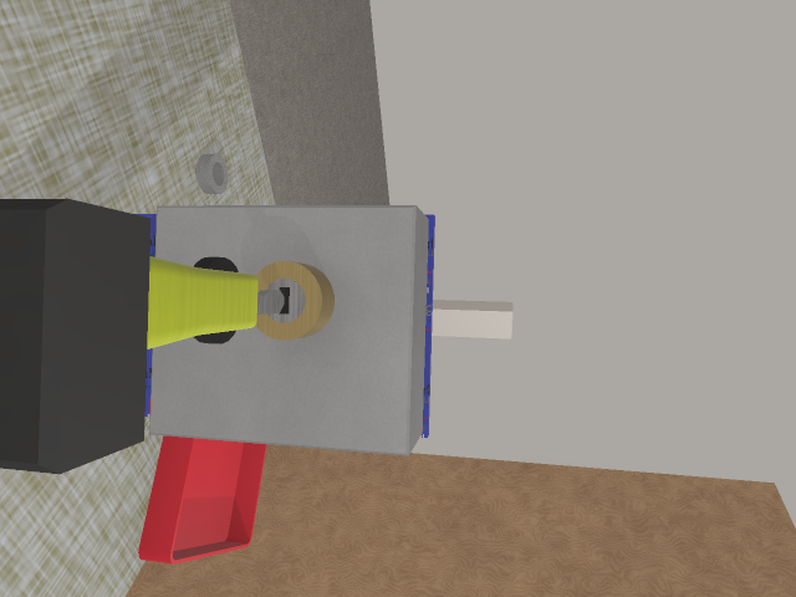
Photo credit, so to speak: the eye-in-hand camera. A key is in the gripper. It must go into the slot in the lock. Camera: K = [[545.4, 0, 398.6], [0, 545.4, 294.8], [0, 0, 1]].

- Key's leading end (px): [279, 300]
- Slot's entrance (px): [284, 300]
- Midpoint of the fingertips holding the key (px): [218, 300]
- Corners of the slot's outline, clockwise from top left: [279, 287], [289, 287], [288, 314], [278, 313]
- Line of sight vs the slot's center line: 22°
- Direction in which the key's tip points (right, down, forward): [0.19, 0.01, 0.98]
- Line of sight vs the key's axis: 23°
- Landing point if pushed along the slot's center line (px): [284, 300]
